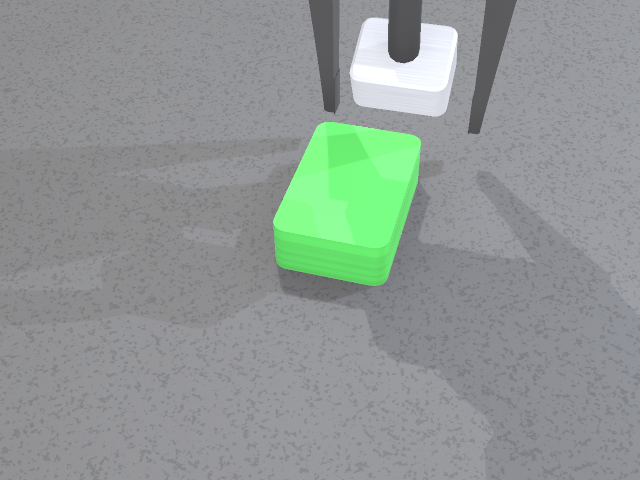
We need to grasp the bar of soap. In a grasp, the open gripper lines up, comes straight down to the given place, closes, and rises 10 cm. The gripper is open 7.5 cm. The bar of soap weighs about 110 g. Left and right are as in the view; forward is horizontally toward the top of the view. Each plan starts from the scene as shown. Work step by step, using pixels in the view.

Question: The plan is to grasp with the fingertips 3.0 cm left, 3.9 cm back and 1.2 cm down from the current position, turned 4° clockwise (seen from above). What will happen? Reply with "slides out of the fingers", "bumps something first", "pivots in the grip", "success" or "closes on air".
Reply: Open fingertips: (286, 166) and (418, 194)
Their height above the table: 1.1 cm
Way in: clear.
The fingers overlap it by 1.5 cm from their tips.
Width at the pads: 5.8 cm
Once gripped, the pads press on it about 5° from head-on.
Weight: about 110 g
Center of mass: (350, 199), 1.7 cm horizontally from the middle of where it's gripped
The pads can hold that.
Answer: success

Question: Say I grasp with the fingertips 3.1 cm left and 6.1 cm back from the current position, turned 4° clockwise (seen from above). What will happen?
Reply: Open fingertips: (281, 175) and (421, 205)
Their height above the table: 2.3 cm
Way in: clear.
The fingers overlap it by 0.3 cm from their tips.
Width at the pads: 5.8 cm
Once gripped, the pads press on it head-on.
Weight: about 110 g
Center of mass: (350, 199), 0.4 cm horizontally from the middle of where it's gripped
The pads can hold that.
Answer: It's held firmly, and lifts cleanly.

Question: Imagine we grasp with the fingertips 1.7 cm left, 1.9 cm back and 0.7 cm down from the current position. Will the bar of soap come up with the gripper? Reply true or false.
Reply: Open fingertips: (307, 138) and (440, 160)
Their height above the table: 1.6 cm
Way in: clear.
The fingers overlap it by 1.0 cm from their tips.
Width at the pads: 5.7 cm
Once gripped, the pads press on it head-on.
Weight: about 110 g
Center of mass: (350, 199), 4.1 cm horizontally from the middle of where it's gripped
The pads can hold that.
Answer: true

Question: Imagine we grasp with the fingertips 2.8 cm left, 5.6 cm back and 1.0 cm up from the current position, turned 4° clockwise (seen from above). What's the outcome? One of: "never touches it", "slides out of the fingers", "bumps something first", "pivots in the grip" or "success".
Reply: Open fingertips: (287, 156) and (428, 185)
Their height above the table: 3.3 cm
Way in: clear.
Between the pads: nothing. They close 0.6 cm short of it.
Answer: never touches it

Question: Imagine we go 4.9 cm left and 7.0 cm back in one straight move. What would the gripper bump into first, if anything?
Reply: Path of the gripper's tip: (402, 118) to (314, 202)
Height above the table: 2.3 cm to 2.3 cm
After 6.9 cm, a finger hits the bar of soap at (407, 185).
Answer: The bar of soap
